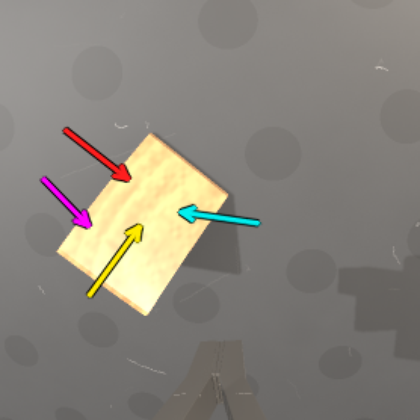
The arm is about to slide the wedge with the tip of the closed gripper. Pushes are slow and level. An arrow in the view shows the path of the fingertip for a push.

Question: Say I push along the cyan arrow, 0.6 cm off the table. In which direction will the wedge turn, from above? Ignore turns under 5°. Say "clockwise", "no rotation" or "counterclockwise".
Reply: counterclockwise
